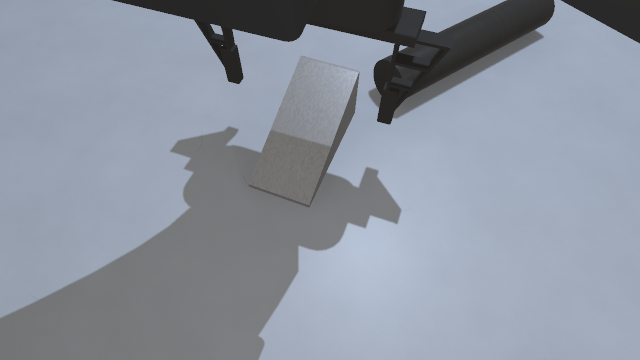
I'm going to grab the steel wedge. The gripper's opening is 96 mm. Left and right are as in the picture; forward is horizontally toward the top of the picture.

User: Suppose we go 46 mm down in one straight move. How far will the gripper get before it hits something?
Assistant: About 38 mm
